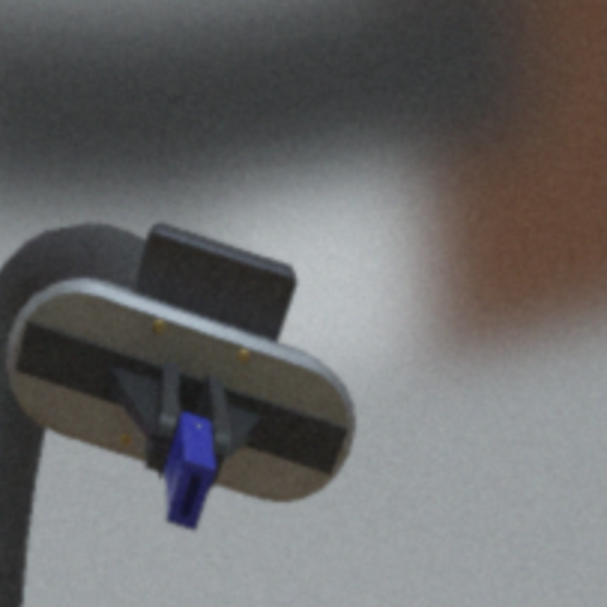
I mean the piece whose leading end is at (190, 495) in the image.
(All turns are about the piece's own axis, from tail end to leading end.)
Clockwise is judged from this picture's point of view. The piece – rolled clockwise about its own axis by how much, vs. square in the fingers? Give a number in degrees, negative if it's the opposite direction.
0
